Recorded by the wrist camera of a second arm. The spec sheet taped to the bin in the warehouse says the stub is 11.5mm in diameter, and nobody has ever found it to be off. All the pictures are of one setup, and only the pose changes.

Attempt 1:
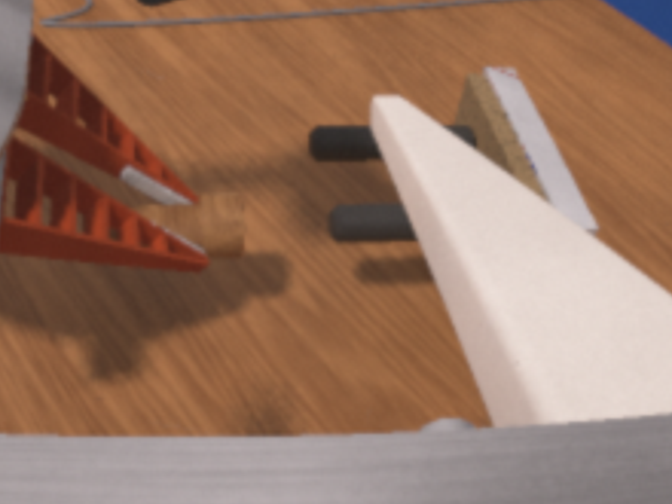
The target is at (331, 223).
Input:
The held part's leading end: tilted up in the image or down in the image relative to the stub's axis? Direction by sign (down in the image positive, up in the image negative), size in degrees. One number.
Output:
0
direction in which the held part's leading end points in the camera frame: [1.00, 0.00, 0.08]

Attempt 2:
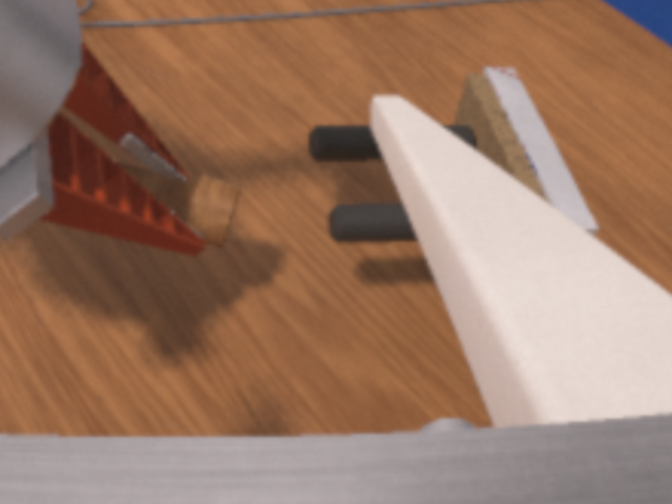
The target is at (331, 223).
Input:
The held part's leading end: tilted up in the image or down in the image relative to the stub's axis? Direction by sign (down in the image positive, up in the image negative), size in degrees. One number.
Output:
+18
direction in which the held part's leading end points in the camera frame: [0.95, 0.29, -0.10]

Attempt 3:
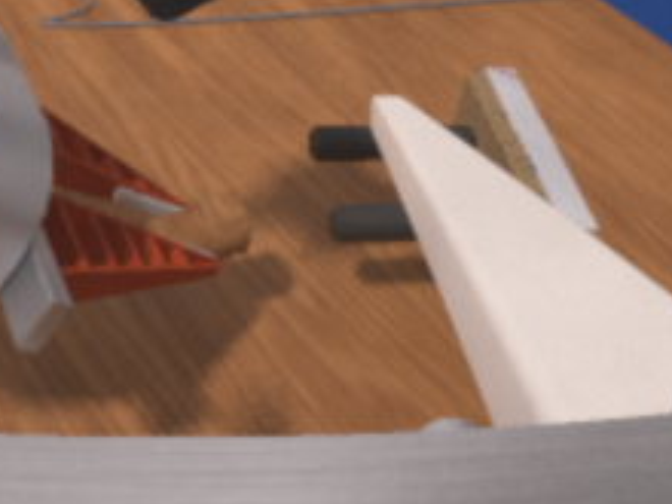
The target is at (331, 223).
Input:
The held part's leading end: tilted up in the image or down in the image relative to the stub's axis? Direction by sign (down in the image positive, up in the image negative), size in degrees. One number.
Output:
-13
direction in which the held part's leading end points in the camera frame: [0.93, -0.20, 0.30]

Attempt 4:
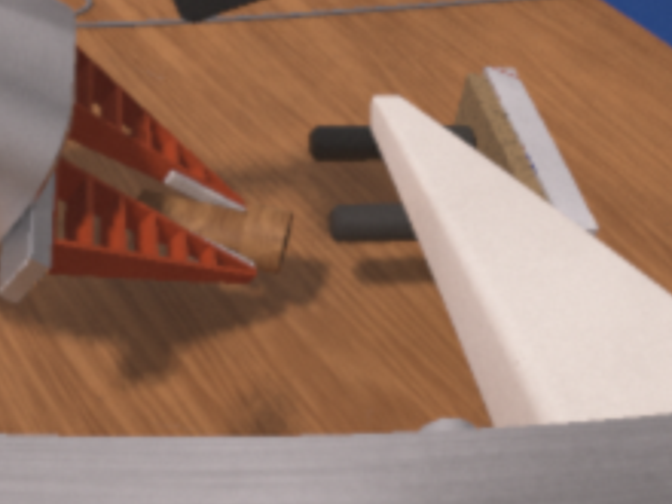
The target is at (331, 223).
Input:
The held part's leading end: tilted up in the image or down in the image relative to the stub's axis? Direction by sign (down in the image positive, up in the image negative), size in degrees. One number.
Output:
+14
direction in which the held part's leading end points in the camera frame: [0.96, 0.22, -0.20]

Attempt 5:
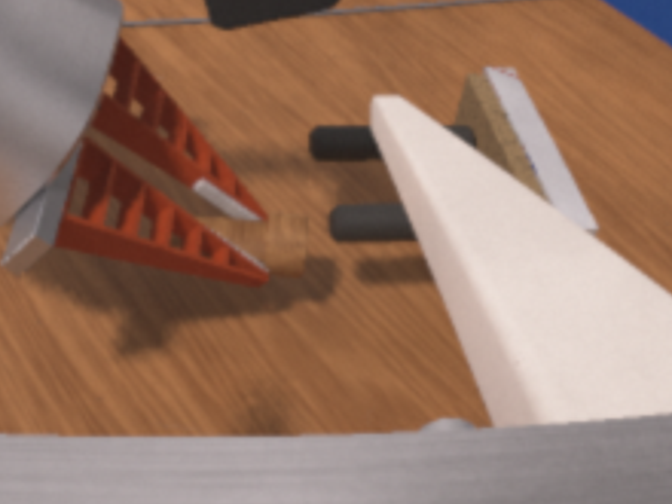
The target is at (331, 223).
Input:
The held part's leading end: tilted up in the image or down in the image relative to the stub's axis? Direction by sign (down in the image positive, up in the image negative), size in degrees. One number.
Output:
+6
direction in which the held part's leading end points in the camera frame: [0.99, 0.10, -0.05]

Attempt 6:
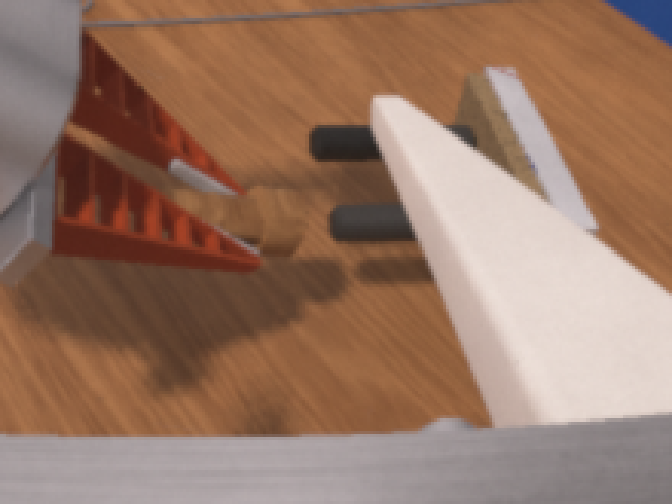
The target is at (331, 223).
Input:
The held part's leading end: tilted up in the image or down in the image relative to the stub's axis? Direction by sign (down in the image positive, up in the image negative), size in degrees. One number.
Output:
+6
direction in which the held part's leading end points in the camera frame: [0.92, 0.14, 0.38]

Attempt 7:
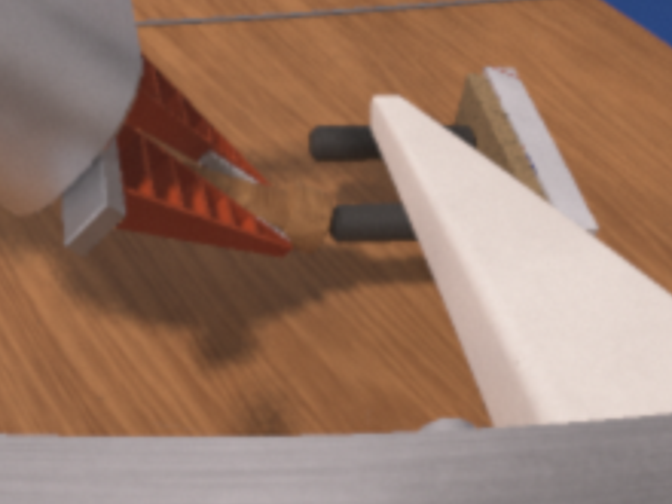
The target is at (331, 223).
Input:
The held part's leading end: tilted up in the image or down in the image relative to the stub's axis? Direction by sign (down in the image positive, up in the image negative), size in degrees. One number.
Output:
+17
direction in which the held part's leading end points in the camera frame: [0.94, 0.30, 0.18]

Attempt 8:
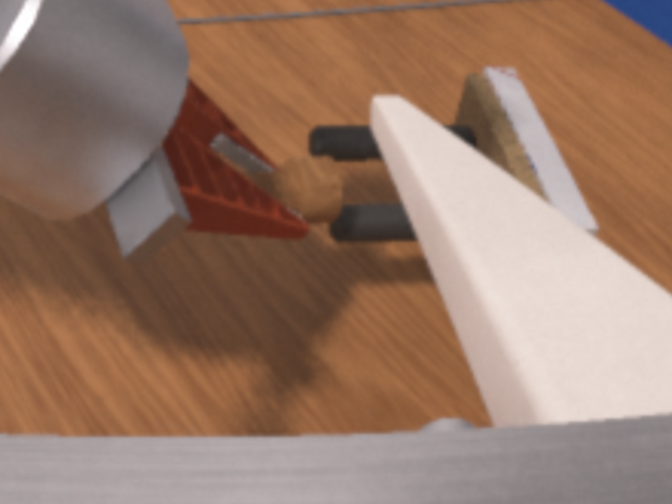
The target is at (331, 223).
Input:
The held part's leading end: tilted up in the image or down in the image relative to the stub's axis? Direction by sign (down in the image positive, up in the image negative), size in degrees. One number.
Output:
-3
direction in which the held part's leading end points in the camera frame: [0.95, -0.04, 0.30]
